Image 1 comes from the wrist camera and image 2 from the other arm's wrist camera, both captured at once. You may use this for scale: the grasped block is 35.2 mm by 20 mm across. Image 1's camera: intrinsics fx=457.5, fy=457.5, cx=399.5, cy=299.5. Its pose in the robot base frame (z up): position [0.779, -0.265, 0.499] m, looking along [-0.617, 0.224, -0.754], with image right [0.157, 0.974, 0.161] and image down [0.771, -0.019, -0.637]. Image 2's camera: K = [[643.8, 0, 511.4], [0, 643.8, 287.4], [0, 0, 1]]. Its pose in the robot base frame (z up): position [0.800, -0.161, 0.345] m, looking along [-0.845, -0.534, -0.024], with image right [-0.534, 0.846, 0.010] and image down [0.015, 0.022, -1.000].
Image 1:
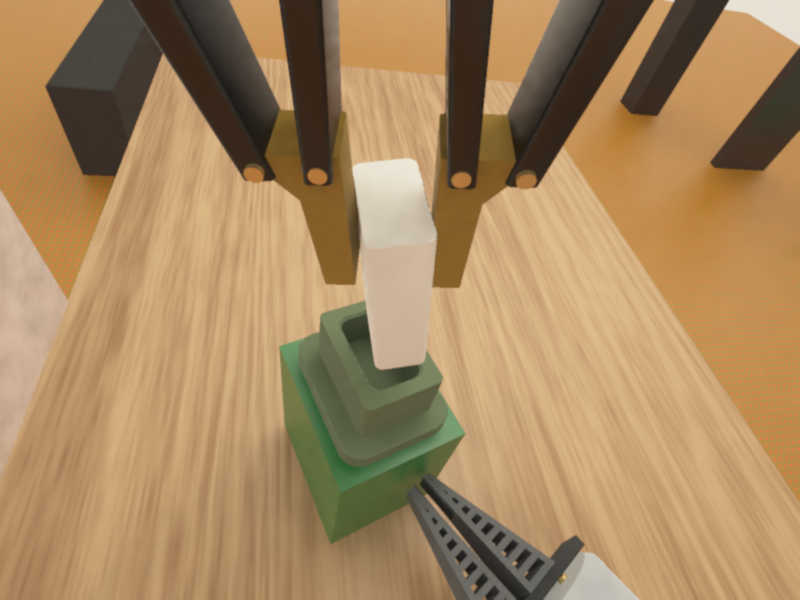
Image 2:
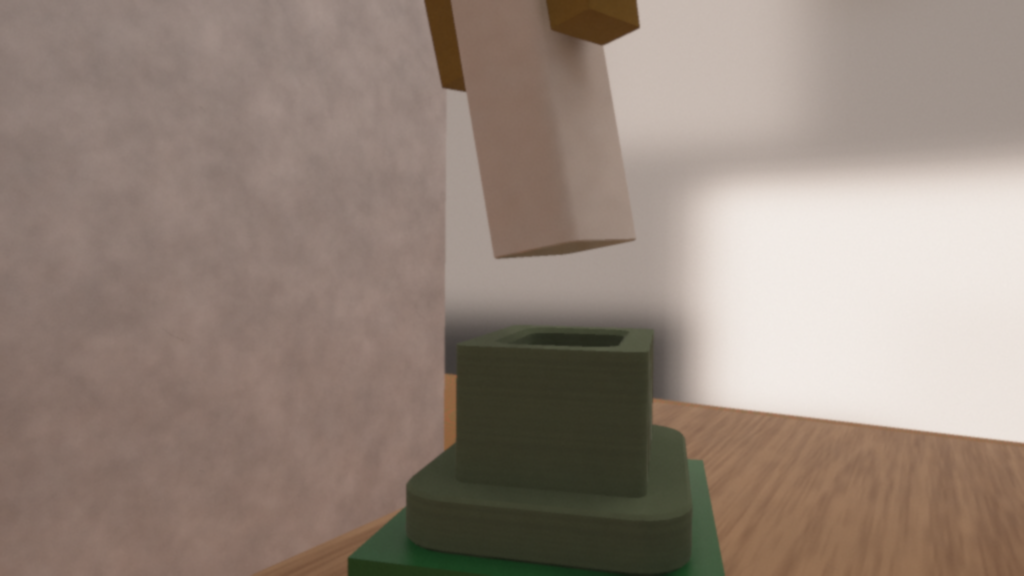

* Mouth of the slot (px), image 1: [380, 346]
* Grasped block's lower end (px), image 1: [394, 328]
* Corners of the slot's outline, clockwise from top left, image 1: [338, 321], [384, 307], [424, 372], [375, 391]
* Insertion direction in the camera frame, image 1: [-0.16, 0.64, 0.75]
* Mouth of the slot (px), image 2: [567, 335]
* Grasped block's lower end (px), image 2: [569, 249]
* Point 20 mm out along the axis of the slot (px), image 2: [568, 248]
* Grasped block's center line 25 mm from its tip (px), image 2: [550, 137]
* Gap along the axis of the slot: 20 mm
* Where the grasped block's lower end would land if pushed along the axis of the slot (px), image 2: [568, 338]
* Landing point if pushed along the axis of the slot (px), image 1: [387, 355]
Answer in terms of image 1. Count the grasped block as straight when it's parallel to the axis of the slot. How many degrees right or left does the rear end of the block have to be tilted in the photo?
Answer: 8° right.
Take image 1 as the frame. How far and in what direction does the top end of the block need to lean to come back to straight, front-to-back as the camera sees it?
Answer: 6° away from the camera
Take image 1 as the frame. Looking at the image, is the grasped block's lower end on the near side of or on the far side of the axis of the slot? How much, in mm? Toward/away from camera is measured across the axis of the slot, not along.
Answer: 4 mm to the near side
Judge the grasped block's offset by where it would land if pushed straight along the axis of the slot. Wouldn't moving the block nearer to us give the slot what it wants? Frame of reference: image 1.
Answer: No
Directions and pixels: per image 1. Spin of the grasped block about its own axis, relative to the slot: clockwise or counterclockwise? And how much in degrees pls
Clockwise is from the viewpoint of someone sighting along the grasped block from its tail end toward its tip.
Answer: 18 degrees clockwise
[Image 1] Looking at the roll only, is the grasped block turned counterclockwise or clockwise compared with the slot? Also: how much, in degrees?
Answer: 18 degrees clockwise
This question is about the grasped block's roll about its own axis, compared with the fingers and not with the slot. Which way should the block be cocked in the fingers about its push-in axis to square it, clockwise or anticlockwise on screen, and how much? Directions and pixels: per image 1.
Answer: clockwise, 11°
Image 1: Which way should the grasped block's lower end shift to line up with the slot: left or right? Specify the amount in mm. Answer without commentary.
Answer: 4 mm left
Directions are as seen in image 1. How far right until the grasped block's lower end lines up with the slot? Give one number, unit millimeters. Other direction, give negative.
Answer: -4
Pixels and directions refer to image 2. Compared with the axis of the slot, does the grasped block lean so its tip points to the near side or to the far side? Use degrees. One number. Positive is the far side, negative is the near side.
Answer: -1
